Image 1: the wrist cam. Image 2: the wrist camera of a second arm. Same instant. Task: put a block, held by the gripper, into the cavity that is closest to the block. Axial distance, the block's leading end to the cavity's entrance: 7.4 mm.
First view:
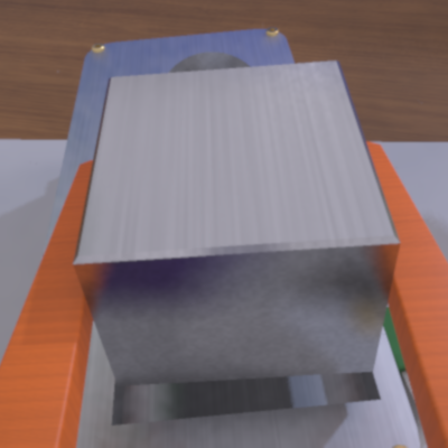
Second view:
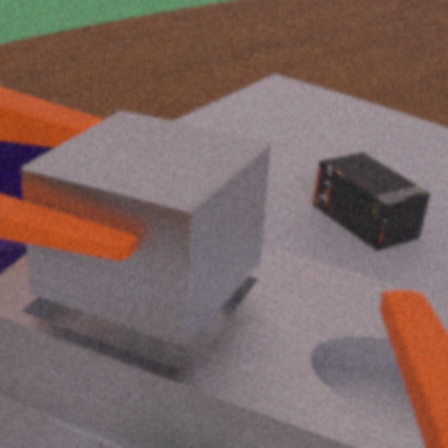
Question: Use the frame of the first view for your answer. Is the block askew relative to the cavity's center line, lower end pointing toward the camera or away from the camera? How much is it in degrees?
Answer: 3 degrees away
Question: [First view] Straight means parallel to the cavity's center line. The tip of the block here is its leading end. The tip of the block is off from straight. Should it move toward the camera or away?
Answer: toward
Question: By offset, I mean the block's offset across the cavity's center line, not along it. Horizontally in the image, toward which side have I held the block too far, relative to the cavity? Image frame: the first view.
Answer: The right.
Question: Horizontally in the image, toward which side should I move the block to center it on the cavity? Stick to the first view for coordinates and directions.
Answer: The left.
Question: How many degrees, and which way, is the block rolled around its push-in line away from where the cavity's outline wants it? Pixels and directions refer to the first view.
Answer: 2° clockwise.
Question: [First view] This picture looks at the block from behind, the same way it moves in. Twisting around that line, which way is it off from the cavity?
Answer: Clockwise.
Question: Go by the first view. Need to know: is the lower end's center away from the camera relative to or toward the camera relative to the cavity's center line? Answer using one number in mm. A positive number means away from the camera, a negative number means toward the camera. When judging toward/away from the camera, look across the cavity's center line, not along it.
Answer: 2.1
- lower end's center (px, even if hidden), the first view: (237, 276)
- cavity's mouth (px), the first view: (234, 300)
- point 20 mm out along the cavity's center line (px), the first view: (230, 250)
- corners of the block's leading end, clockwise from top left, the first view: (140, 205), (325, 193), (367, 369), (123, 383)
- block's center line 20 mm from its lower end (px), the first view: (234, 225)
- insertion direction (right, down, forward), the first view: [0.07, 0.78, 0.62]
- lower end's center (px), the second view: (149, 280)
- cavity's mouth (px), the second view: (144, 294)
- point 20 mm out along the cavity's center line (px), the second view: (147, 244)
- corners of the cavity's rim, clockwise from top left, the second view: (20, 311), (111, 233), (258, 279), (187, 372)
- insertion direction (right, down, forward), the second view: [-0.03, 0.82, 0.57]
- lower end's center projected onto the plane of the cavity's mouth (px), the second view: (147, 298)
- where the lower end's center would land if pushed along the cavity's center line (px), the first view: (238, 294)
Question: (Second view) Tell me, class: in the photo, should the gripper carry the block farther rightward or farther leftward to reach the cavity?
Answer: It should carry it farther leftward.
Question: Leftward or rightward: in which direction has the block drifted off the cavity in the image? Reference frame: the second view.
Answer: Rightward
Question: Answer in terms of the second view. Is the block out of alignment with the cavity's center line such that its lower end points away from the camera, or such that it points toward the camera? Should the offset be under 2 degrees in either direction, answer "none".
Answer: none
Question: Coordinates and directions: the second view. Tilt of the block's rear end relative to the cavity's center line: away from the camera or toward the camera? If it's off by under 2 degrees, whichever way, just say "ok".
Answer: ok
